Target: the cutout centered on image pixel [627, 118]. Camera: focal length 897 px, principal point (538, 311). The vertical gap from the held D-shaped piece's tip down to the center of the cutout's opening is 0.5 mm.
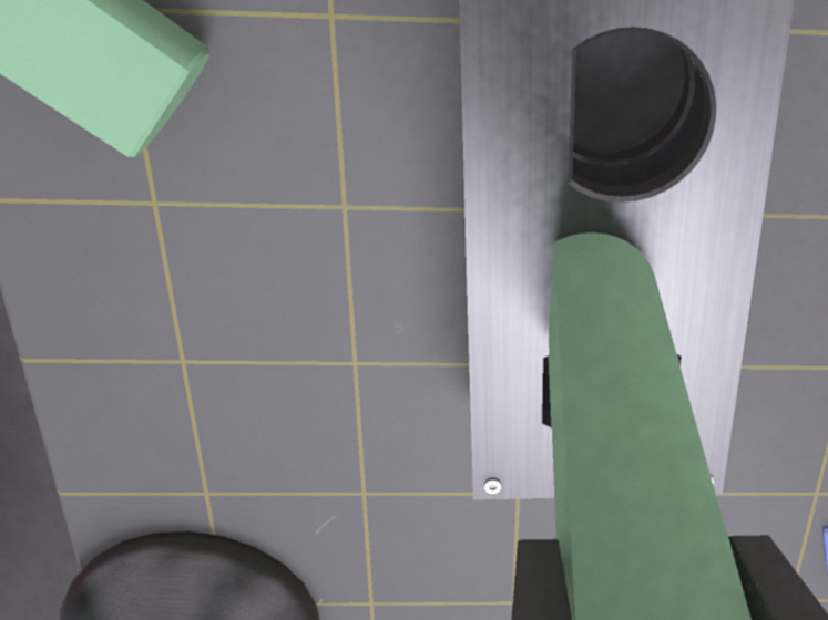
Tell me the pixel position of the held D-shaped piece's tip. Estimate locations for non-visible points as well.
(589, 293)

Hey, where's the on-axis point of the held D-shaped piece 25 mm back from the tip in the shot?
(595, 345)

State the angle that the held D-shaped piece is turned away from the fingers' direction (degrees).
10

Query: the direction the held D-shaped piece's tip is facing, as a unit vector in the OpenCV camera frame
[-0.01, -0.48, 0.88]

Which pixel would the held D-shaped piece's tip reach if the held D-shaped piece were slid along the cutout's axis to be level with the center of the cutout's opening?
(588, 292)

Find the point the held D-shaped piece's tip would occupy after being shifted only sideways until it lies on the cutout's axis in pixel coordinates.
(627, 119)

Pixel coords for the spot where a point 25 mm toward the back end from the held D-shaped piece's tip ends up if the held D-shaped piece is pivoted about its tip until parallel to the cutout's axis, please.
(600, 346)

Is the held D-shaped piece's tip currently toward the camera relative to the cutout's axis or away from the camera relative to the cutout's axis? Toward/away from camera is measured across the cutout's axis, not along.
Away

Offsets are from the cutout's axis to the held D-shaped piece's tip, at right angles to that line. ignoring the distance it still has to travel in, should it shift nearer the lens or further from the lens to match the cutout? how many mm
nearer the lens, 39.4 mm

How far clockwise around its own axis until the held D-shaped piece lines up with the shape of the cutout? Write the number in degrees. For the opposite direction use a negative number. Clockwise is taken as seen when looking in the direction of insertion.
-1

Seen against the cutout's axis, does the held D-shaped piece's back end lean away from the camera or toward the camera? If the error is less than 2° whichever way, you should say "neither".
neither

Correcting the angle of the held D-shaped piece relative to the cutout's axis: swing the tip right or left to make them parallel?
Left

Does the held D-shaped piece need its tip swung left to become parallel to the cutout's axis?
Yes
